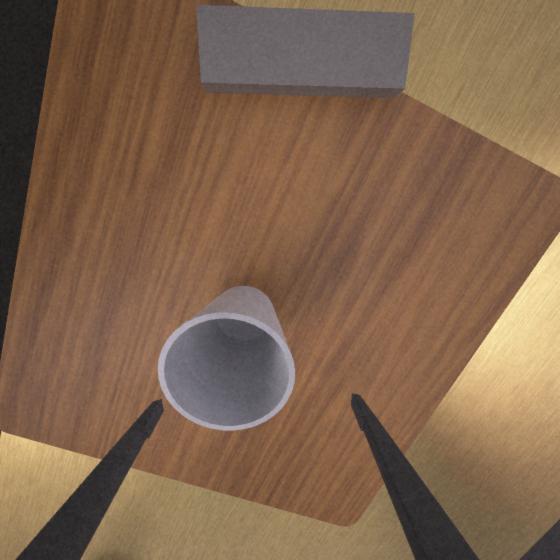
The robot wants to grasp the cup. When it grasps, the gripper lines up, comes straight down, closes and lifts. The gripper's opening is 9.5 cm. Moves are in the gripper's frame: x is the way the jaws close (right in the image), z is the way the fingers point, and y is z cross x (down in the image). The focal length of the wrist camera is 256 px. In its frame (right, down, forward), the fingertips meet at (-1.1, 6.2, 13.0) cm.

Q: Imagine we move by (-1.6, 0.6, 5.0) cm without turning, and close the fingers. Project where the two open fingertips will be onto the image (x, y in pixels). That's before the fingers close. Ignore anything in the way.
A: (170, 359) and (306, 356)

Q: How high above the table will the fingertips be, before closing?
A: 5.9 cm

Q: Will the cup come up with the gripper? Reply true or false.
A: true

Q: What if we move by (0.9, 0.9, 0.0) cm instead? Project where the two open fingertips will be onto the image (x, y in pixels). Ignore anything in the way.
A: (182, 419) and (366, 413)

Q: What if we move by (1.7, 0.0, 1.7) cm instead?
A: (205, 381) and (371, 376)
